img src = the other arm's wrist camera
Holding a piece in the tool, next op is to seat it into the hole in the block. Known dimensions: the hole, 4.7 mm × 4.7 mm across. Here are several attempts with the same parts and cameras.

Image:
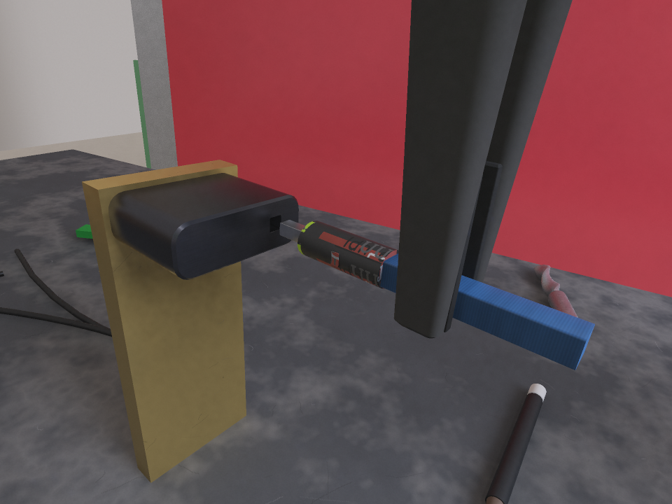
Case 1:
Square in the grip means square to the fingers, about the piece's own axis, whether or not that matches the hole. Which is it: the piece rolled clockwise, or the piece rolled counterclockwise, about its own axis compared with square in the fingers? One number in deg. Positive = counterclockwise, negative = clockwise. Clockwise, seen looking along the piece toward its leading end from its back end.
0
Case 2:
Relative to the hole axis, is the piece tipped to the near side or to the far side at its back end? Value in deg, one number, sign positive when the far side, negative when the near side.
0
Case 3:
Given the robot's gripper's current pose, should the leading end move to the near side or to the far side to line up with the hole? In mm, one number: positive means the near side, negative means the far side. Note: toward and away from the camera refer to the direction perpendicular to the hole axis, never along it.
0.0
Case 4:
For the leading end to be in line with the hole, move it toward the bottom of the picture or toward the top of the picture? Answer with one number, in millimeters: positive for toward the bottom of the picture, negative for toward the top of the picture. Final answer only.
0.0
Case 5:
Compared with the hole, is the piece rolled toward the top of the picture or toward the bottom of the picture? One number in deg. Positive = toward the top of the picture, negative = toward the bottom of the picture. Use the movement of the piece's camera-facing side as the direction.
0
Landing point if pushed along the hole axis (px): (275, 223)
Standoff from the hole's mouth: 3.9 mm

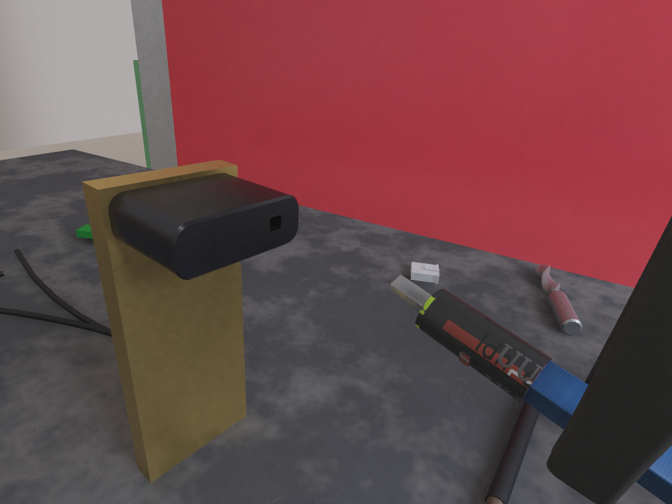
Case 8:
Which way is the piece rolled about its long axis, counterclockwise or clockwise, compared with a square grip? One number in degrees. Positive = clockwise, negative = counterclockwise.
-26
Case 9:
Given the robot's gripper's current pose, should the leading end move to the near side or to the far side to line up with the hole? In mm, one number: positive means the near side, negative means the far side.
1.7
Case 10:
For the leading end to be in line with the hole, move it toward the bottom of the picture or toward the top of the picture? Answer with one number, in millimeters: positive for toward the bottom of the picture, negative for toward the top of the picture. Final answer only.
-2.9
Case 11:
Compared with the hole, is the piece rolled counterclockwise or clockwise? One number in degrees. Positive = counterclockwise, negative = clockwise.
26
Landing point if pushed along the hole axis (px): (275, 233)
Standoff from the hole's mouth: 44.3 mm

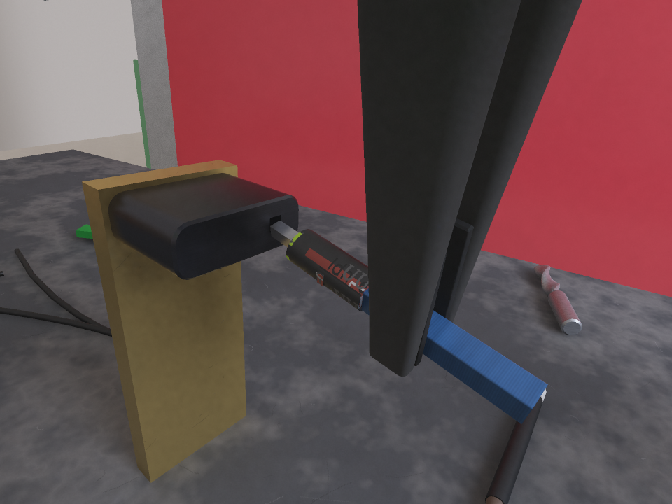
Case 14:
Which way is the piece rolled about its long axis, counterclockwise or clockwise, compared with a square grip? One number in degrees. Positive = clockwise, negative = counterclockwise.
-2
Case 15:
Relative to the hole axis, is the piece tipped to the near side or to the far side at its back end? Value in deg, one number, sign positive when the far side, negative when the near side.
5
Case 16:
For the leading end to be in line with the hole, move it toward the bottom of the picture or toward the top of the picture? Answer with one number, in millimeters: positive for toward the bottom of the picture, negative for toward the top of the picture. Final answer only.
-1.2
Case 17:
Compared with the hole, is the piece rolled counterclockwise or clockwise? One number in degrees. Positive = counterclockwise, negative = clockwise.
16
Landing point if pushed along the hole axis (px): (274, 227)
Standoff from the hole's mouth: 0.6 mm

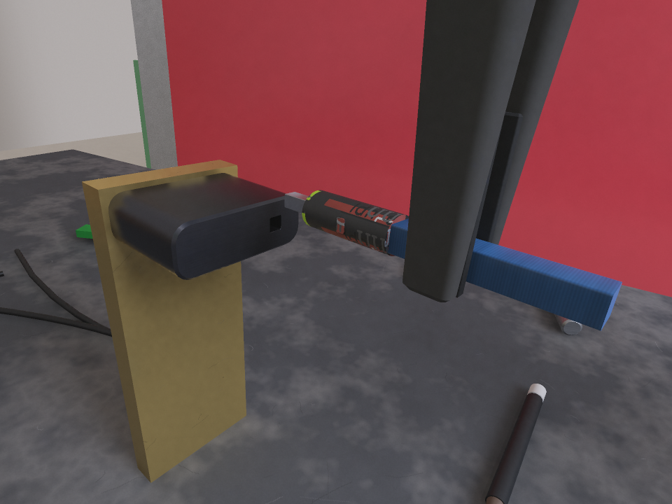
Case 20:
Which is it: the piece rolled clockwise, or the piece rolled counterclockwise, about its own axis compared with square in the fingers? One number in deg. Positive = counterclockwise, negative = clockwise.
0
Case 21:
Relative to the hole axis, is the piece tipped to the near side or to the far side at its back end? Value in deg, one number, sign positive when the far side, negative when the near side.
-2
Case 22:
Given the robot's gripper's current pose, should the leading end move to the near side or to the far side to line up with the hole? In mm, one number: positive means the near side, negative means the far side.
-4.0
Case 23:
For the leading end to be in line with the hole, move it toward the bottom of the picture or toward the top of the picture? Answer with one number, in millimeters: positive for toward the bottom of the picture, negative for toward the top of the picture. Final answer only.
8.3
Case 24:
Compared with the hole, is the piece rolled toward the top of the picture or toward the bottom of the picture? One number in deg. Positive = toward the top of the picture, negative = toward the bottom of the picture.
2
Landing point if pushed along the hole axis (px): (276, 194)
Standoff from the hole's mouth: 5.7 mm

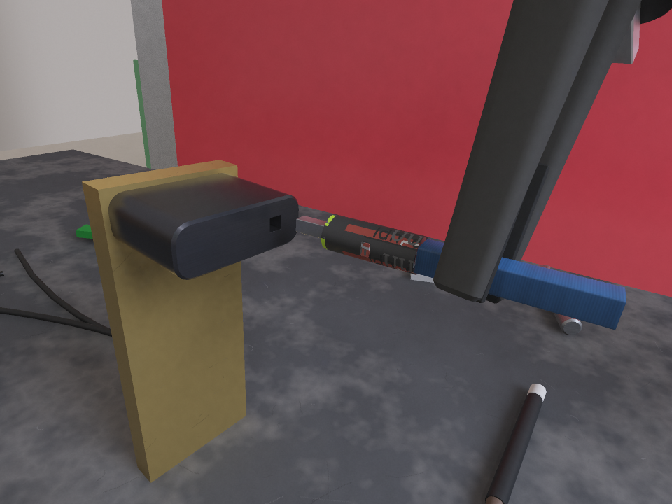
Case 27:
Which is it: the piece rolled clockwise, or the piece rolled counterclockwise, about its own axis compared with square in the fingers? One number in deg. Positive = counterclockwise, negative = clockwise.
23
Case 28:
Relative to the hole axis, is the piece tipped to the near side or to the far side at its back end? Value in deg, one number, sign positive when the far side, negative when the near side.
8
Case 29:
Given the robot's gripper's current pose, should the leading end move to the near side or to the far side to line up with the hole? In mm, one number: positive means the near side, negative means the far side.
1.2
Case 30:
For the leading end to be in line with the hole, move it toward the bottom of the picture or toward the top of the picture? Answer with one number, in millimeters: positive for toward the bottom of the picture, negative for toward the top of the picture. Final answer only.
2.8
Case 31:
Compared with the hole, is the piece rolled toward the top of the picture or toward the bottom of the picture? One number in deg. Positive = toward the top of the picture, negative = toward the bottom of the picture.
1
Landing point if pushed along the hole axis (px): (281, 216)
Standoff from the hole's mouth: 7.9 mm

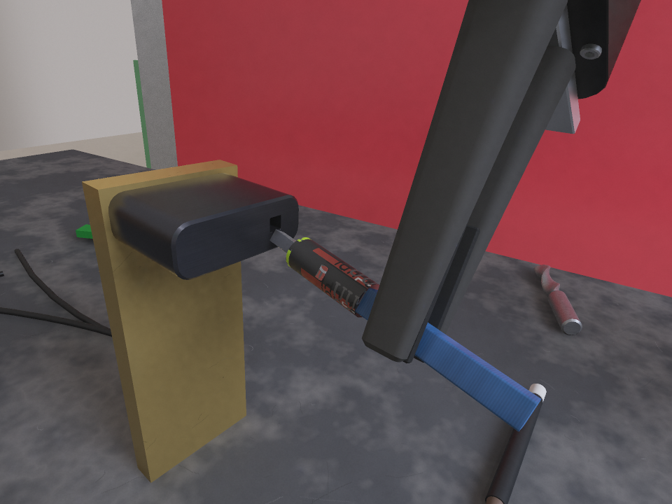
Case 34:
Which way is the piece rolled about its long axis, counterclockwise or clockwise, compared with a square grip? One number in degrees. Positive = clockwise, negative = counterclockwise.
0
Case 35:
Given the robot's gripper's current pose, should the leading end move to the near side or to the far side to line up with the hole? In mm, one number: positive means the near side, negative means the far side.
2.0
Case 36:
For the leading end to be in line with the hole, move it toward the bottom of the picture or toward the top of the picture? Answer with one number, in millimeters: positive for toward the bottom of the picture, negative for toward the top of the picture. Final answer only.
-3.4
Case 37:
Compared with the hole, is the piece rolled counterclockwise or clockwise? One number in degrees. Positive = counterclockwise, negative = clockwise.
-29
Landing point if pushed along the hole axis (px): (275, 235)
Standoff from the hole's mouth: 0.5 mm

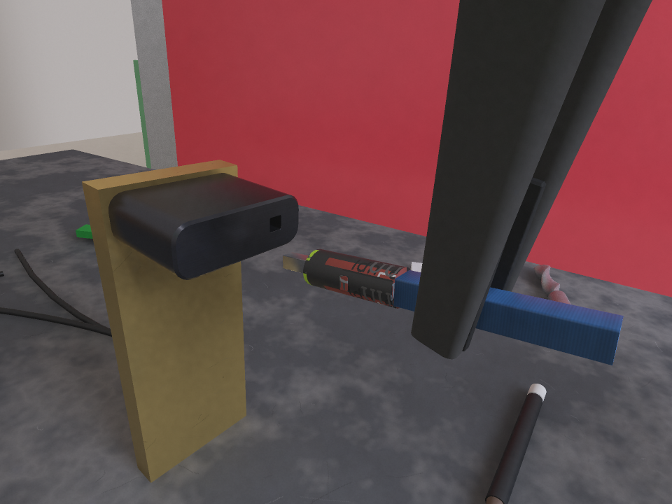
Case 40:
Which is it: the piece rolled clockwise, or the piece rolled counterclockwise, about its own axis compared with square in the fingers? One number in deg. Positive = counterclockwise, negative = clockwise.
-8
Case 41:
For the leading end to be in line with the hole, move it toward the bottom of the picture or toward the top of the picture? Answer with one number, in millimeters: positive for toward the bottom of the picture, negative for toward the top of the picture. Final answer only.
-8.7
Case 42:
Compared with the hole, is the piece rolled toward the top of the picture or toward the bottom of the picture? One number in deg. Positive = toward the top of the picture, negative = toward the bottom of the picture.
3
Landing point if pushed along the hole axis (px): (266, 250)
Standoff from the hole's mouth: 9.3 mm

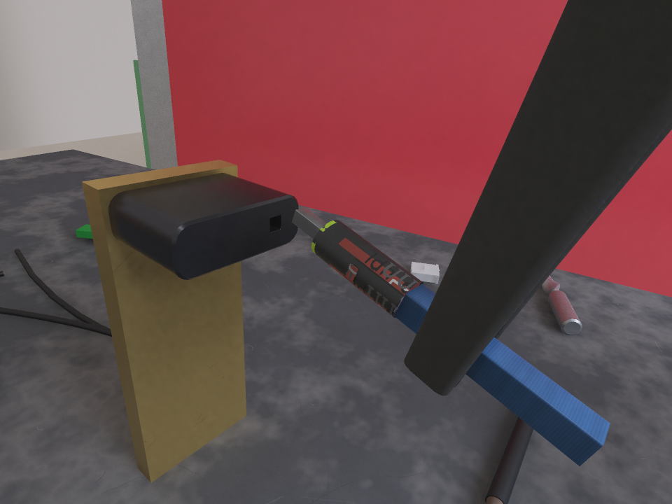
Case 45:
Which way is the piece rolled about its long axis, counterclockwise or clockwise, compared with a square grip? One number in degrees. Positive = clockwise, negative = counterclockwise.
4
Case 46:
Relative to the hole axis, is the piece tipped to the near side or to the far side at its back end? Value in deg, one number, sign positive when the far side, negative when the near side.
7
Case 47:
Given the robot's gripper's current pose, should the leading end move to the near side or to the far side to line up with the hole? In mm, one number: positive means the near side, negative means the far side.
-8.6
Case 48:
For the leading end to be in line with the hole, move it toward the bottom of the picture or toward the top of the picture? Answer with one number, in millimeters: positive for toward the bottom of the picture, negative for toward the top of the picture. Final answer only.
4.8
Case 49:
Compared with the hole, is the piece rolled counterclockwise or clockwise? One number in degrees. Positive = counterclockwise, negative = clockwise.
-4
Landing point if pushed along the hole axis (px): (262, 201)
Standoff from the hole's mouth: 14.7 mm
